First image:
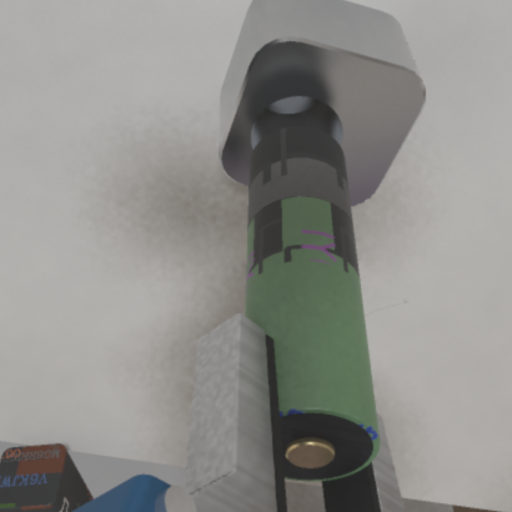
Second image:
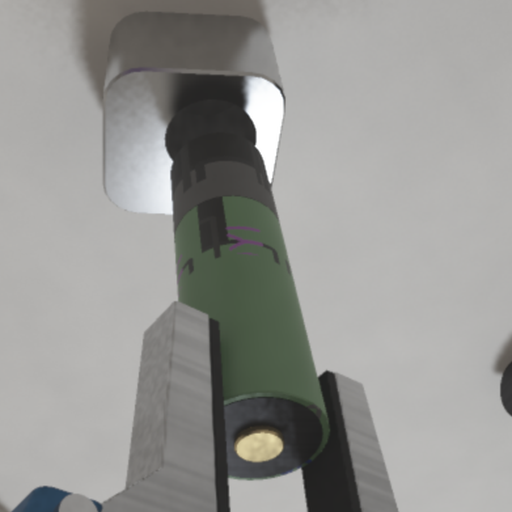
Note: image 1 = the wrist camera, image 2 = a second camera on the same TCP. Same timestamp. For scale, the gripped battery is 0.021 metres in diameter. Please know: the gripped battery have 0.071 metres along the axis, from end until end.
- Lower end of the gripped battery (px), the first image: (297,164)
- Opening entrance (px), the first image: (296,136)
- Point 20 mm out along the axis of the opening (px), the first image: (302,188)
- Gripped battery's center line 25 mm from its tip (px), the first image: (300,242)
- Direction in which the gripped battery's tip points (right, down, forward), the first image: [0.06, -0.69, 0.72]
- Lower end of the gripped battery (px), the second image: (217,172)
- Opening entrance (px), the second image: (211,139)
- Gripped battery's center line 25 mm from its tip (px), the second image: (228,244)
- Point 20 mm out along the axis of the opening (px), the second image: (215,193)
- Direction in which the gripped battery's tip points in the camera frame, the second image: [-0.04, -0.60, 0.80]
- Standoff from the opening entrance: 0.0120 m
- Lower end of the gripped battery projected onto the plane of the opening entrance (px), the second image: (214,141)
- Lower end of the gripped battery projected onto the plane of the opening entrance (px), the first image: (293,134)

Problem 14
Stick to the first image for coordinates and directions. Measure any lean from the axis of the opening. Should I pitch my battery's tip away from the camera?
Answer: Yes.

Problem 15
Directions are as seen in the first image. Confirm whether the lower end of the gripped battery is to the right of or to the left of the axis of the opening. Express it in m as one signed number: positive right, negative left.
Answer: -0.0006

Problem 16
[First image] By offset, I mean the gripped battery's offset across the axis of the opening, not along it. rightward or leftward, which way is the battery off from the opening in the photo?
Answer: leftward

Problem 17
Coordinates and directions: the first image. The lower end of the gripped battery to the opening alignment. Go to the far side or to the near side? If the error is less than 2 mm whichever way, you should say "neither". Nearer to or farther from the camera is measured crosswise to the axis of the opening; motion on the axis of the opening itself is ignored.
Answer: neither

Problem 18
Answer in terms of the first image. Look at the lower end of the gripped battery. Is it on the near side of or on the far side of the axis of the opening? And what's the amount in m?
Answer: 0.0008 m to the near side

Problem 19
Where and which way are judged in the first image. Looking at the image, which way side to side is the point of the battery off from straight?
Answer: Right

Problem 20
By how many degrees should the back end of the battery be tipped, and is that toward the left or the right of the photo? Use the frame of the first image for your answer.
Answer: 2.4°, toward the right.
